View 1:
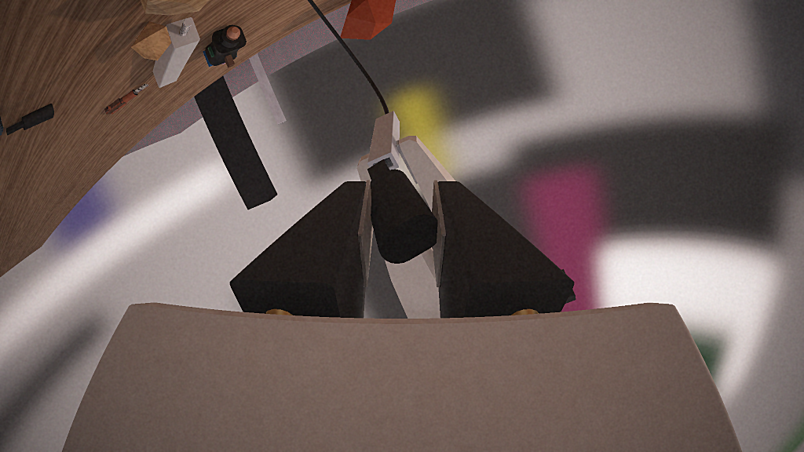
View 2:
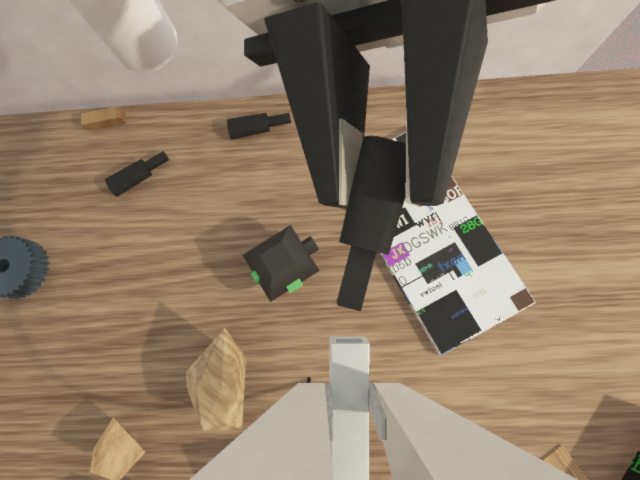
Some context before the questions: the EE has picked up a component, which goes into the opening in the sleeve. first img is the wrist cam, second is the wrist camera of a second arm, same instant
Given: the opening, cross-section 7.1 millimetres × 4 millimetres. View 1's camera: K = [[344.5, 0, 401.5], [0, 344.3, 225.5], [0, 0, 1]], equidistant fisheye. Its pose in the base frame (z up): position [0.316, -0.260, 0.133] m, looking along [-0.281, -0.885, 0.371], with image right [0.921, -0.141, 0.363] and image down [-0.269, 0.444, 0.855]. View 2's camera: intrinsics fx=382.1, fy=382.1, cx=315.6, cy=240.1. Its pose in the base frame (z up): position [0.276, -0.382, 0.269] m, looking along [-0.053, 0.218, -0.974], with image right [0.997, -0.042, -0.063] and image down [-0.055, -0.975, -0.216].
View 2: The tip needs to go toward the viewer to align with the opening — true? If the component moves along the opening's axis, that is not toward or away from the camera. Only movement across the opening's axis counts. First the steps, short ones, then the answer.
View 2: tip at (348, 307), opening at (348, 340)
View 1: tip at (377, 167), opening at (383, 165)
Let g be the gap along the axis, d the offset away from view 2's camera, and s the offset to the right in view 2
s ≈ -0.2 mm
In view 2 it looks 9.1 mm out along the axis: 0.96 g + 0.27 d = 9.1
In view 1 it looks 1.2 mm out along the axis: 0.47 g - 0.78 d - 0.41 s = 1.2
Solving: g = 8.5 mm, d = 3.7 mm
So: Yes
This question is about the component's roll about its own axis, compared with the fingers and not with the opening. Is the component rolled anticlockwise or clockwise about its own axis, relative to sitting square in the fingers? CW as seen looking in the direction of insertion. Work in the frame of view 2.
Anticlockwise
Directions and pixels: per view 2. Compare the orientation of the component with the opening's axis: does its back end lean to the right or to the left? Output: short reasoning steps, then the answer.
Tip at (348, 307)
30 mm back along its center line: (374, 205)
If it were straight, that would be at (348, 202)
The difference has a component of 26.5 px to the right
At about 3.53 px/mm, that's 26.5 / 3.53 = 7.5 mm
Its back end leans asin(7.5 / 30) = 14° that way, so its tip points to the left
So: Right
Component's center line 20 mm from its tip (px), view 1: (388, 191)
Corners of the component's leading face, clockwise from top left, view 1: (367, 168), (383, 158), (388, 166), (372, 176)
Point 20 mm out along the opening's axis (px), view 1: (380, 192)
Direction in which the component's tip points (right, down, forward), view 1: [-0.23, -0.51, 0.83]
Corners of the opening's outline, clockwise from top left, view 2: (335, 338), (360, 338), (362, 342), (336, 342)
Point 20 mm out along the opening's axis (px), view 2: (349, 268)
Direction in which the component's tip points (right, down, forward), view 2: [-0.25, 0.97, 0.02]
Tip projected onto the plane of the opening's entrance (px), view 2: (348, 336)
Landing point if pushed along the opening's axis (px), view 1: (379, 157)
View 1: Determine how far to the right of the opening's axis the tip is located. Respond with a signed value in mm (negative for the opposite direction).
-1.9
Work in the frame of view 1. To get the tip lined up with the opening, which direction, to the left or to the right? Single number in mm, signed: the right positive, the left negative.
1.9
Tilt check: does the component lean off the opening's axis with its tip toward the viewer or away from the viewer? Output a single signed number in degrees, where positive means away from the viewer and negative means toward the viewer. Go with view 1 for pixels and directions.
8
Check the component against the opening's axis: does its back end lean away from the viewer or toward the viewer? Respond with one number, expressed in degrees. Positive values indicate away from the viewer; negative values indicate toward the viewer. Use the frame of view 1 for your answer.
-8
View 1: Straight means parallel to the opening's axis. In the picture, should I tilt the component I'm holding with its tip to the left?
No
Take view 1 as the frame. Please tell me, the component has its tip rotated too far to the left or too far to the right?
Too far to the left.
